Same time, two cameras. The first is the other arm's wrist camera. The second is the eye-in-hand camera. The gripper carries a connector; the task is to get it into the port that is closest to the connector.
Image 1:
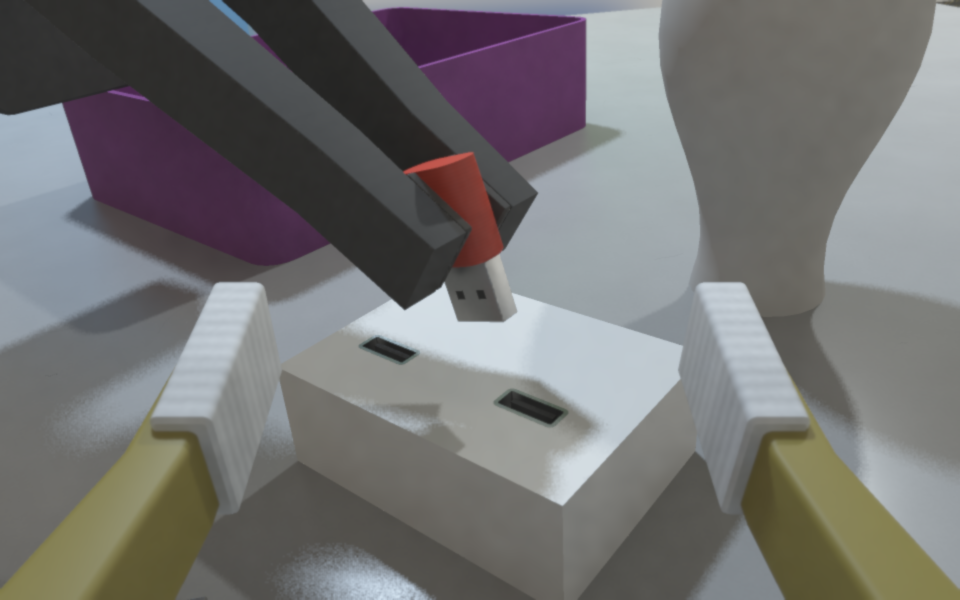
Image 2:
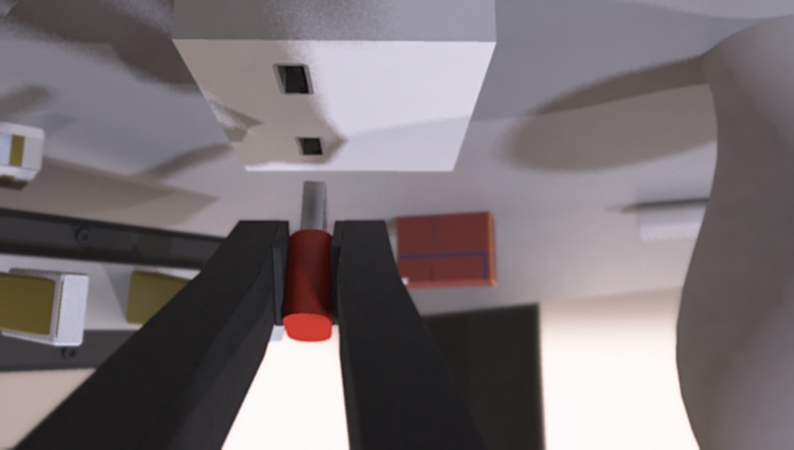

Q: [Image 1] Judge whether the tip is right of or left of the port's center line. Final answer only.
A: left
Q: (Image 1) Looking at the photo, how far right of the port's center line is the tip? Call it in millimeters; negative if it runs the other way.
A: -7.2
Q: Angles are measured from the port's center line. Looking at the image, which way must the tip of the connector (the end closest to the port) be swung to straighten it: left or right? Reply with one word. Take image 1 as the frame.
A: left
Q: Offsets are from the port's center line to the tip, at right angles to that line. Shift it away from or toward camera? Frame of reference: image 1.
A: Toward
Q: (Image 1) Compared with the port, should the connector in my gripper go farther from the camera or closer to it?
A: It should go closer to the camera.
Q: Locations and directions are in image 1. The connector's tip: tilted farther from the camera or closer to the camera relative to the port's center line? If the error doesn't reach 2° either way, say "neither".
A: closer
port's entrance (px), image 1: (530, 407)
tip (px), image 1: (487, 317)
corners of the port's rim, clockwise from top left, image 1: (496, 402), (511, 390), (564, 412), (550, 425)
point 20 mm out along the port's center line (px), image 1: (526, 314)
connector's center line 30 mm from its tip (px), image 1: (437, 164)
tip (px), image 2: (316, 196)
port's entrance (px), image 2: (311, 146)
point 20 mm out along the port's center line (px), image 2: (309, 230)
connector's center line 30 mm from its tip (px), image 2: (308, 327)
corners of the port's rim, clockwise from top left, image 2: (298, 137), (319, 137), (323, 154), (303, 154)
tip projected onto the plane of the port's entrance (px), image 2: (317, 129)
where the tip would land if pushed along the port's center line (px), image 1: (491, 382)
